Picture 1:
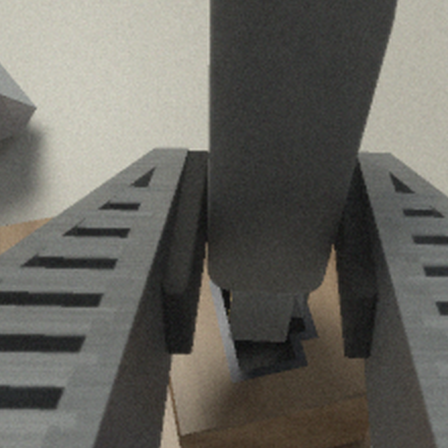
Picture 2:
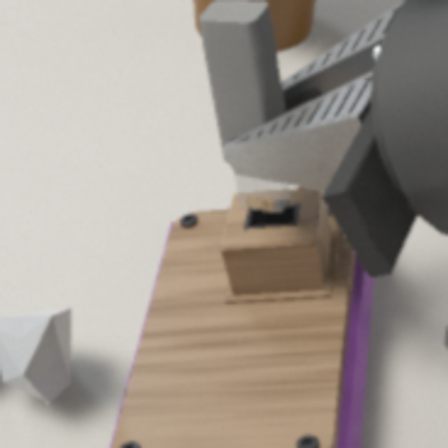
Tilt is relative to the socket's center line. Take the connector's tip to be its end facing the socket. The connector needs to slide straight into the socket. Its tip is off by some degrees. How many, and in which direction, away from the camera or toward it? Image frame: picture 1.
2 degrees, away from the camera.
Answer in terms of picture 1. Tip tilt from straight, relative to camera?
2° away from the camera.
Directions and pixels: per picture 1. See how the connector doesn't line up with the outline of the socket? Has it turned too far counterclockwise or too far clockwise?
clockwise
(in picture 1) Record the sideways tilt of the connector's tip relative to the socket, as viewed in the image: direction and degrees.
Left, 4°
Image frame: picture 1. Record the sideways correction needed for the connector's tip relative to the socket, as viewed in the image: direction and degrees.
Right, 4°
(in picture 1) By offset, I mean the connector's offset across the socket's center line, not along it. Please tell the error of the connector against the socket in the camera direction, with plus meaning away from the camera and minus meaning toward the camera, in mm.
+1.1 mm
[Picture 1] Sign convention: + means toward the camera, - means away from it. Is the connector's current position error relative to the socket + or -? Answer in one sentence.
The error is -.
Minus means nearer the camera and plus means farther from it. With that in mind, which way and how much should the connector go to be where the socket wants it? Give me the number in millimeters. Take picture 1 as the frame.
-1.1 mm
